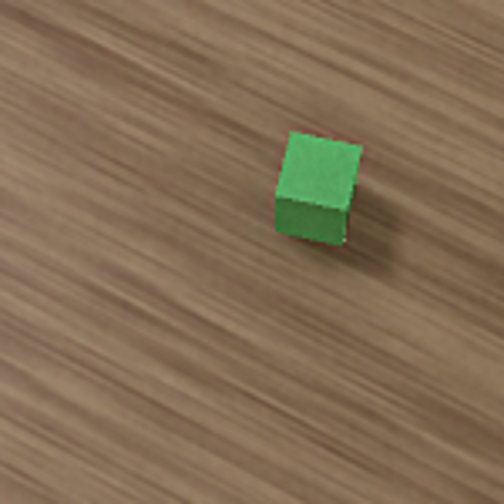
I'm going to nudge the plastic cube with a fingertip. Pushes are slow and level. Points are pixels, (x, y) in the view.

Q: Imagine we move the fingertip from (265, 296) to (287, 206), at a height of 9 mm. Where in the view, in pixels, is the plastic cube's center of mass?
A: (317, 190)

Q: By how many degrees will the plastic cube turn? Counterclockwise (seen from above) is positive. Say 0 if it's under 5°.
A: -26
